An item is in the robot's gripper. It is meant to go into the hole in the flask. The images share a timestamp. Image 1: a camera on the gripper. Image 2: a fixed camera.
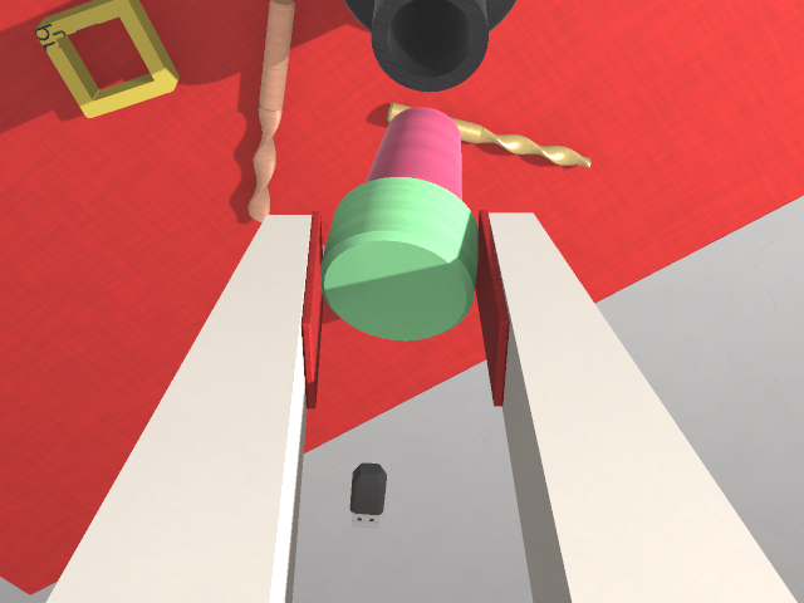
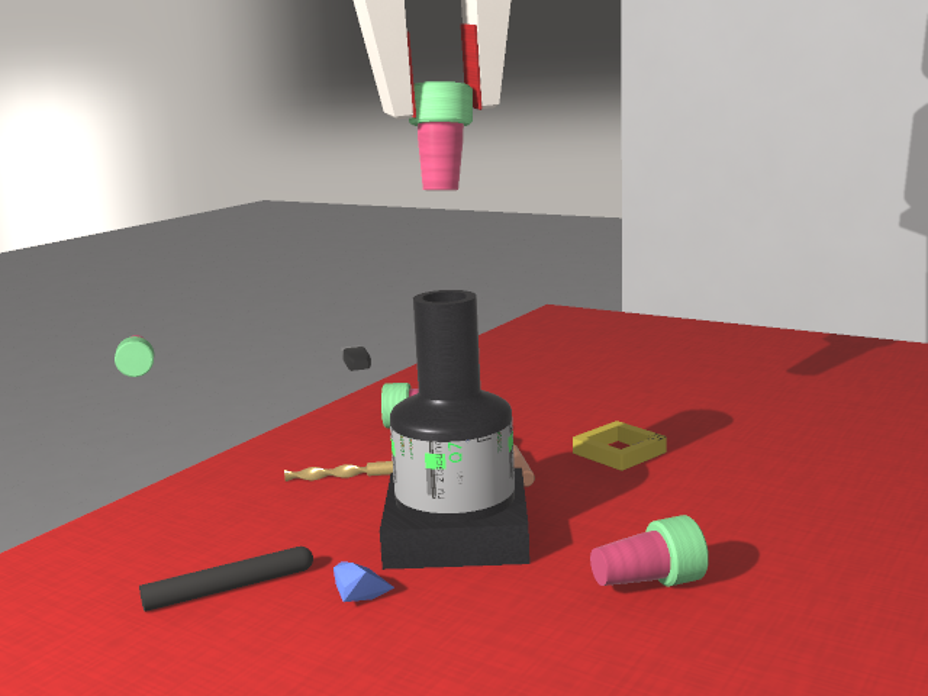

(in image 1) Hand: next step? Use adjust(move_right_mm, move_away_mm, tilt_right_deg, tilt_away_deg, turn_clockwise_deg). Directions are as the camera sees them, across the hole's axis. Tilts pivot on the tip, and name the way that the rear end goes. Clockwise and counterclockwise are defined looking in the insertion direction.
adjust(0.9, -0.7, 6, -8, 0)
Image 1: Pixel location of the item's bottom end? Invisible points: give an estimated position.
(423, 138)
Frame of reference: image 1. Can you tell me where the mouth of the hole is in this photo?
(429, 38)
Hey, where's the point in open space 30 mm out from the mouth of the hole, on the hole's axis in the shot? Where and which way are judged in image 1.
(429, 108)
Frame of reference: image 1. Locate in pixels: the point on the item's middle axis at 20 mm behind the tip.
(409, 216)
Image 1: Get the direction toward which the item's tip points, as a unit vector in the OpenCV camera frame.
[0.13, -0.72, 0.68]
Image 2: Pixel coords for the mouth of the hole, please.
(444, 296)
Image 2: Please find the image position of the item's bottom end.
(440, 189)
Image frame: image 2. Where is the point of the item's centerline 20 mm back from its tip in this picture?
(440, 133)
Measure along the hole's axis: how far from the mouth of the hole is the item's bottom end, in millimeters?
40 mm
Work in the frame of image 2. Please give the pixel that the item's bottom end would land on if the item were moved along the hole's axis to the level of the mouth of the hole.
(446, 296)
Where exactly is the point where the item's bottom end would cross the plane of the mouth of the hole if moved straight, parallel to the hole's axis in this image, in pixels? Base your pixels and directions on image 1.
(425, 41)
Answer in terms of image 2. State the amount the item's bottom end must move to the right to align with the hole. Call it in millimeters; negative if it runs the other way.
-1
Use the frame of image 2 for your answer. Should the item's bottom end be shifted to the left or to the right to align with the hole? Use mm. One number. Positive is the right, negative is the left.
-1
